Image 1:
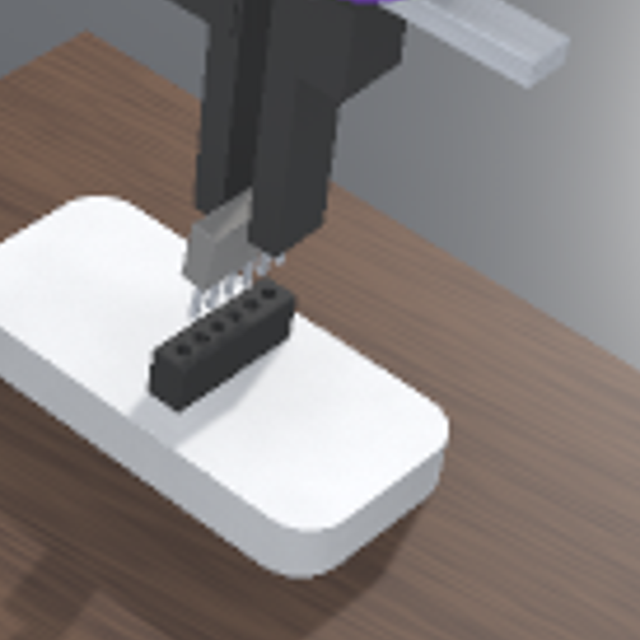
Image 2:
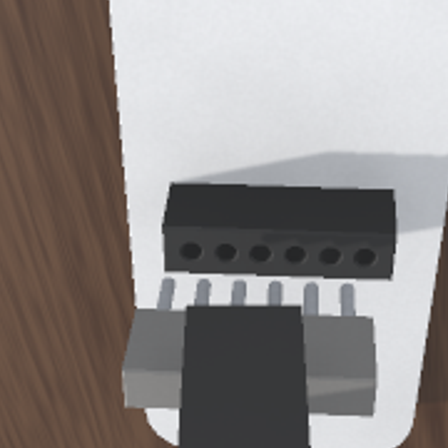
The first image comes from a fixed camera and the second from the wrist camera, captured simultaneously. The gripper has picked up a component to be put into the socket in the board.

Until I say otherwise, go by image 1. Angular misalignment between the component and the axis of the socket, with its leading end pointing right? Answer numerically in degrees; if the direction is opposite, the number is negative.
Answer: -4
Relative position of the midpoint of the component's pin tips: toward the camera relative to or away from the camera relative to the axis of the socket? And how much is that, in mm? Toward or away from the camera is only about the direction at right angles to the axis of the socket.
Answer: Away, 2.6 mm
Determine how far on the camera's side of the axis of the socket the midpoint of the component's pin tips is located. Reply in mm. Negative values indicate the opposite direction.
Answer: -2.6
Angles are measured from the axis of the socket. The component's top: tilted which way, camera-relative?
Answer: Toward the camera.
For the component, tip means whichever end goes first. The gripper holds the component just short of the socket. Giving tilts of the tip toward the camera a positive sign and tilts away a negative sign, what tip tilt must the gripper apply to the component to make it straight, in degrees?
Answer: +3°
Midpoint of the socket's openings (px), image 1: (226, 320)
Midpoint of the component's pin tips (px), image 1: (236, 288)
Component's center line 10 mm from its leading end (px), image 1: (245, 252)
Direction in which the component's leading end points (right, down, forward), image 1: [-0.10, 0.68, 0.73]
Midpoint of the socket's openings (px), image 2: (278, 255)
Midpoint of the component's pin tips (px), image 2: (257, 285)
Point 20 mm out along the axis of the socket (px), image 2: (272, 346)
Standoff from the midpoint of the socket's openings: 6.5 mm
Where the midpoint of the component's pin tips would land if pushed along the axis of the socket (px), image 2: (259, 258)
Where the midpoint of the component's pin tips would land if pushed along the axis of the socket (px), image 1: (232, 313)
